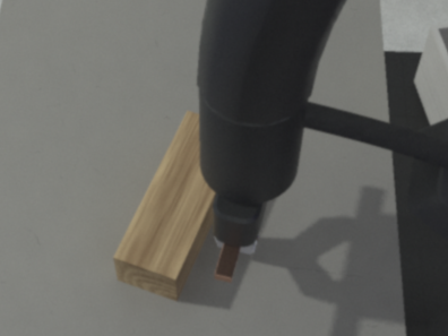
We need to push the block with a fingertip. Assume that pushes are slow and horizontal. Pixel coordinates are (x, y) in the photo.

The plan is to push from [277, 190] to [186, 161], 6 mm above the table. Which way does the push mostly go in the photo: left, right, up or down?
left

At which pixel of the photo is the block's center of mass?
[182, 202]

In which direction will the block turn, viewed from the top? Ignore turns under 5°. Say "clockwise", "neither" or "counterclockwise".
counterclockwise
